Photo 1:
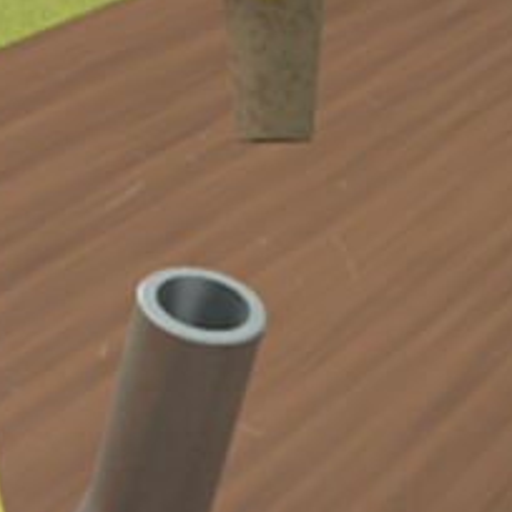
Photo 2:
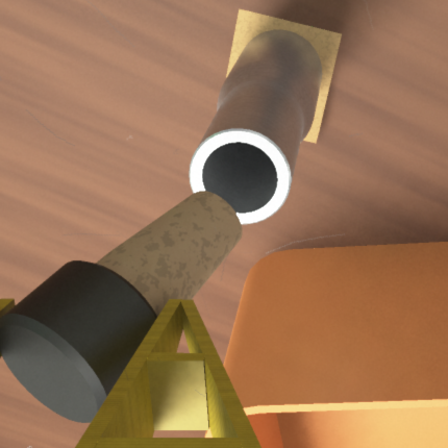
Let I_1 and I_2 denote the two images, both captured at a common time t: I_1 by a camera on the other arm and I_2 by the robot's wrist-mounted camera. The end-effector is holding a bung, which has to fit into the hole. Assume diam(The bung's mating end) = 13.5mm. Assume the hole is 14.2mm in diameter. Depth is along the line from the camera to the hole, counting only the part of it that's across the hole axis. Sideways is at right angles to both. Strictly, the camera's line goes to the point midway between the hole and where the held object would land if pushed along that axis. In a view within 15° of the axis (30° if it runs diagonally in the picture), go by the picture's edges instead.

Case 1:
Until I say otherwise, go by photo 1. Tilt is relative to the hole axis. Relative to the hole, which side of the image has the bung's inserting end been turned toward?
Right
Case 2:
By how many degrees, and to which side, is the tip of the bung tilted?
16° to the right
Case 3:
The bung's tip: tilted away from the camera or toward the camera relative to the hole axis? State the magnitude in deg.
toward, 30 degrees
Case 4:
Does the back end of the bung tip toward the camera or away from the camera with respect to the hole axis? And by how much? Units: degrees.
away, 30 degrees
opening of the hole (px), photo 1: (203, 303)
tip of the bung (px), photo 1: (275, 140)
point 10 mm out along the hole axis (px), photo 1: (218, 245)
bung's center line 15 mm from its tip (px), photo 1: (274, 31)
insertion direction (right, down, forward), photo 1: [-0.29, 0.81, 0.51]
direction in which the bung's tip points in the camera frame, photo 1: [0.00, 1.00, 0.04]
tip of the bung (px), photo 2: (215, 218)
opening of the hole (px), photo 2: (239, 178)
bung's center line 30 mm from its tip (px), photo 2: (81, 342)
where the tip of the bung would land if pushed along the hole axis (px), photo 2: (239, 159)
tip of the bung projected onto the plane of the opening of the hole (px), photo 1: (228, 309)
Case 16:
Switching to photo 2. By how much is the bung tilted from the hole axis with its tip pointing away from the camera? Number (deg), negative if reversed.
-28
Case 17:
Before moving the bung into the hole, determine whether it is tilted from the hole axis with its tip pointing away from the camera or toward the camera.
toward
